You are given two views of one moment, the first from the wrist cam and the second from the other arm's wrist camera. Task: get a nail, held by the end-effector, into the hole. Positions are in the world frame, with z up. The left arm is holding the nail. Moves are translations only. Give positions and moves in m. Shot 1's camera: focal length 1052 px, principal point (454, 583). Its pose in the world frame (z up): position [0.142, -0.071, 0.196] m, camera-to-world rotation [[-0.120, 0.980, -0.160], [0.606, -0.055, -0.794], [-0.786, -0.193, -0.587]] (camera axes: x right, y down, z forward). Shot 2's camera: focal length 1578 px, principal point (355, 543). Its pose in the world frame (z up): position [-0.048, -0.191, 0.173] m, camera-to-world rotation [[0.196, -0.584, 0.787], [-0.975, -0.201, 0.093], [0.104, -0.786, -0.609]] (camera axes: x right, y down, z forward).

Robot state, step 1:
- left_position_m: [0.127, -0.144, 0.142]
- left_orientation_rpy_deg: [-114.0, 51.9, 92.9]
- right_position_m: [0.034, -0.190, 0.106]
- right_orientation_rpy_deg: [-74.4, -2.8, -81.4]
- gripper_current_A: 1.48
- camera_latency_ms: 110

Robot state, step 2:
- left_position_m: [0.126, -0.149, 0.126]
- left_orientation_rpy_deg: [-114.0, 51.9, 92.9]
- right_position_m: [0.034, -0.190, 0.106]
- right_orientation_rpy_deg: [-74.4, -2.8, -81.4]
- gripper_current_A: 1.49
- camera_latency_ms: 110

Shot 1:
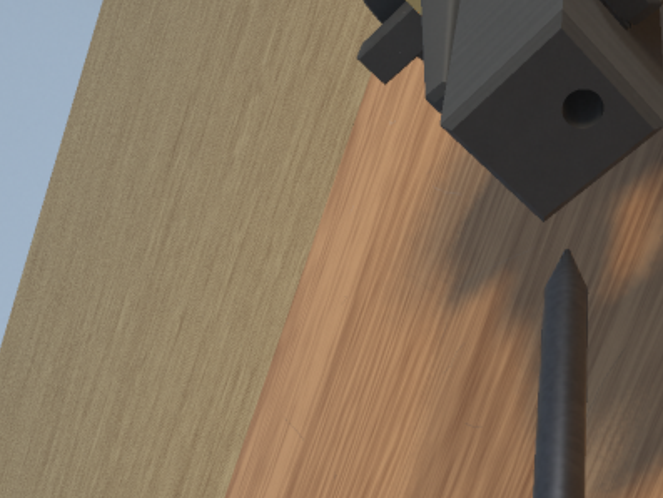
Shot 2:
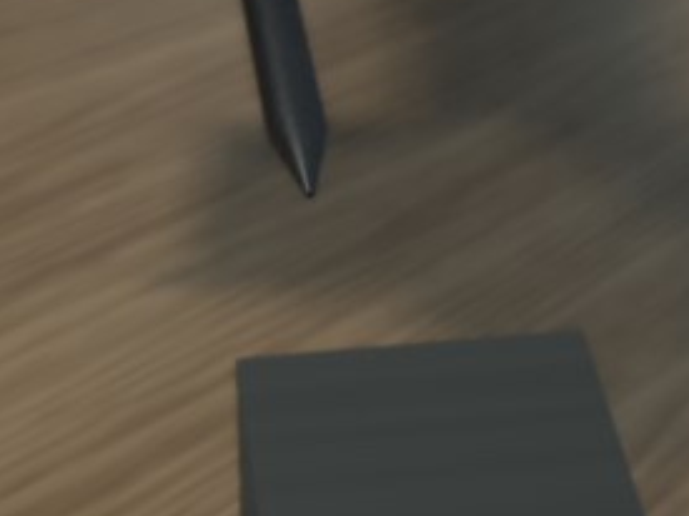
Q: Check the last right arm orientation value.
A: [-74.4, -2.8, -81.4]

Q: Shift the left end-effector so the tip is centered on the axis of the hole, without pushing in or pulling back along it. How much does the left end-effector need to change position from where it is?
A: [-0.001, 0.003, 0.001]
